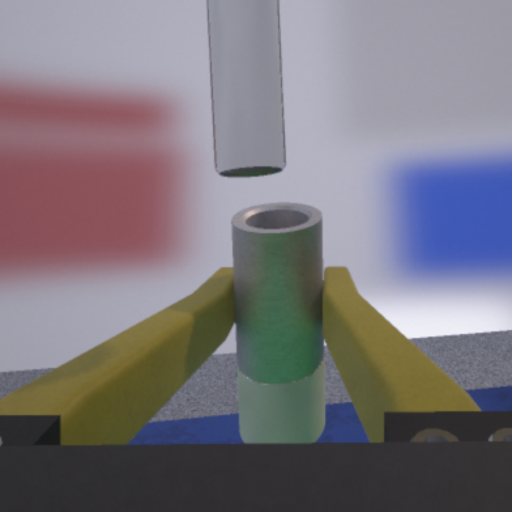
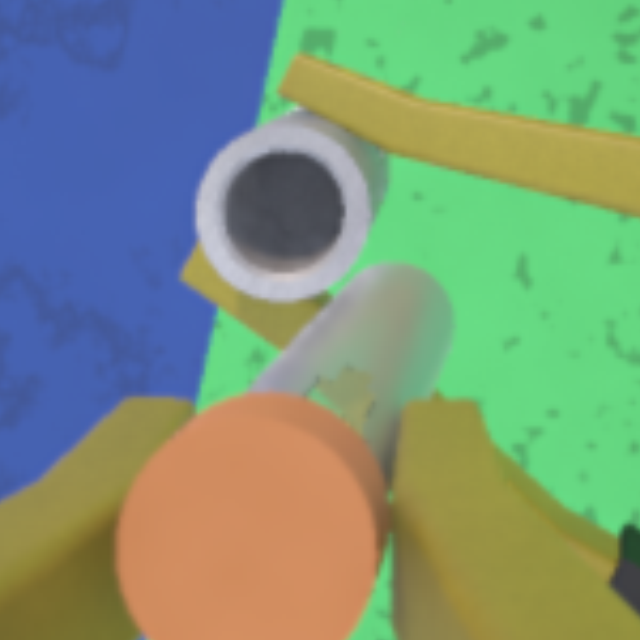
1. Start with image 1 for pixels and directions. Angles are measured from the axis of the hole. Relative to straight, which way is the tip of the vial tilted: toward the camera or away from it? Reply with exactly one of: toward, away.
toward
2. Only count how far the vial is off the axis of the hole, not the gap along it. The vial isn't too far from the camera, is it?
No, it isn't.
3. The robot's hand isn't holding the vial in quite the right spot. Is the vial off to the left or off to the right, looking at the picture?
It's off to the left.
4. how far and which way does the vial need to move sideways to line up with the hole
5.1 mm right
